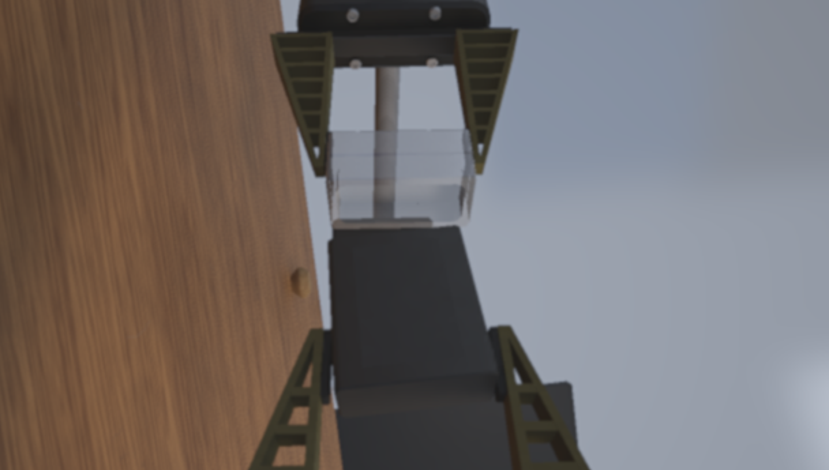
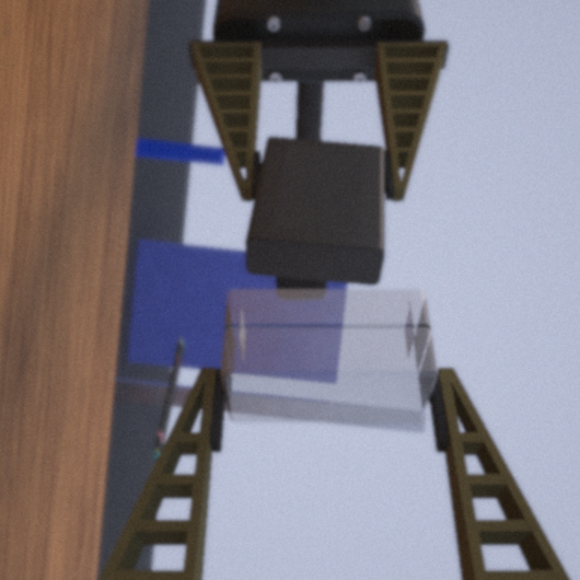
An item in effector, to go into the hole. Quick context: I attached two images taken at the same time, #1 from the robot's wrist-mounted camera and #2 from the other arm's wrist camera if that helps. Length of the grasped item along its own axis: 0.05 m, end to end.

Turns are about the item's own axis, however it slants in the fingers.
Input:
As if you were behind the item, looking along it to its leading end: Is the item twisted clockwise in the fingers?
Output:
No
